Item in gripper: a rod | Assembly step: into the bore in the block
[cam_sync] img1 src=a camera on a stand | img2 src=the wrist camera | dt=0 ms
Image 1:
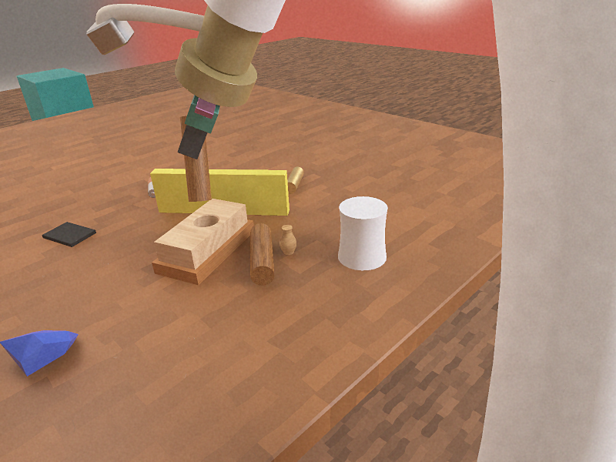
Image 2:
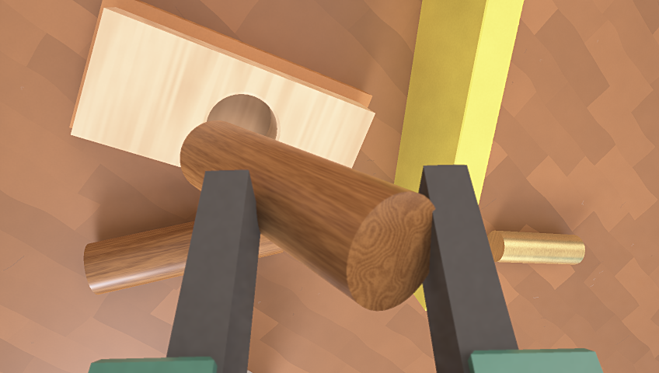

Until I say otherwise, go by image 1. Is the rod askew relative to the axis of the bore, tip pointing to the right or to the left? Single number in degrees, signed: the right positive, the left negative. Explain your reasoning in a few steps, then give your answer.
Tip at (200, 200)
30 mm back along its center line: (197, 173)
If it were straight, that would be at (195, 175)
The difference has a component of 2.0 px to the right
At about 0.94 px/mm, that's 2.0 / 0.94 = 2.1 mm
Its rear end leans asin(2.1 / 30) = 4° that way, so its tip points to the left
So: -4
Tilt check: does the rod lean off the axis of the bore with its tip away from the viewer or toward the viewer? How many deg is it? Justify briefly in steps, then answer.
If it were straight, the rod would be seen about 65° from end-on
It's seen about 86° from end-on
Its rear end leans 86 - 65 = 21° away from the viewer, so its tip points toward the viewer
So: toward, 21°
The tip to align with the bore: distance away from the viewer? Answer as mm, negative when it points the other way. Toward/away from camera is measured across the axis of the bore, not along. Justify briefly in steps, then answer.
Image 1: tip at (200, 200), bore at (205, 220)
Image 2: tip at (215, 156), bore at (242, 130)
Let g be the gap along the axis, d the offset away from image 1's camera, and s the offset to the right in image 1
s ≈ -2.4 mm
In image 1 it looks 22.9 mm out along the axis: 0.88 g + 0.47 d = 22.9
In image 2 it looks -11.3 mm across the axis (right is positive): 1.0 d + 0.09 s = -11.3
Solving: g = 31.9 mm, d = -11.1 mm
So: 11.1
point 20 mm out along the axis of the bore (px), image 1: (203, 205)
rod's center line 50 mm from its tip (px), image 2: (290, 196)
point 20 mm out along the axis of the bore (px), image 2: (246, 143)
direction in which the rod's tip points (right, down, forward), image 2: [-0.58, -0.26, 0.77]
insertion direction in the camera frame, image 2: [-0.24, -0.35, 0.91]
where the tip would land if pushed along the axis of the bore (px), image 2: (214, 133)
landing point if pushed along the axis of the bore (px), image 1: (204, 225)
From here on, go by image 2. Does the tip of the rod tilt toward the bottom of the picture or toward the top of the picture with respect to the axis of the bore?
down
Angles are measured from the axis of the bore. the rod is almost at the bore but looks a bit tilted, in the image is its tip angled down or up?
its tip is angled down.
